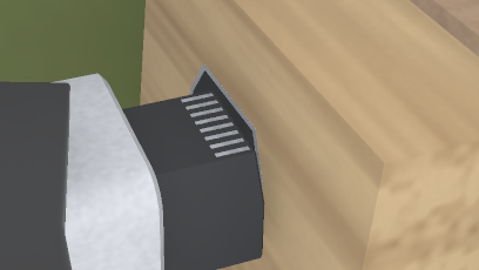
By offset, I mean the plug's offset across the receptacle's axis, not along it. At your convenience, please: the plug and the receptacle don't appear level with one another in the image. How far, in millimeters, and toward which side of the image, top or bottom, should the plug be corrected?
Toward the top, 2.4 mm

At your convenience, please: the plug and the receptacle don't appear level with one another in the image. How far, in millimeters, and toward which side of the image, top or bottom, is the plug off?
Toward the bottom, 2.4 mm

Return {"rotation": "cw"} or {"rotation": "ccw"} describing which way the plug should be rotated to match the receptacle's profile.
{"rotation": "cw"}

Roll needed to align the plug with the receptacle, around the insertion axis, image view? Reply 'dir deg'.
cw 3

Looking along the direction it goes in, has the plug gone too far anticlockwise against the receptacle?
Yes

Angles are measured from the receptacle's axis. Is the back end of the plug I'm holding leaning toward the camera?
No.

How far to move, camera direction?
3.7 mm away from the camera.

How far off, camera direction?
3.7 mm too close to the camera.
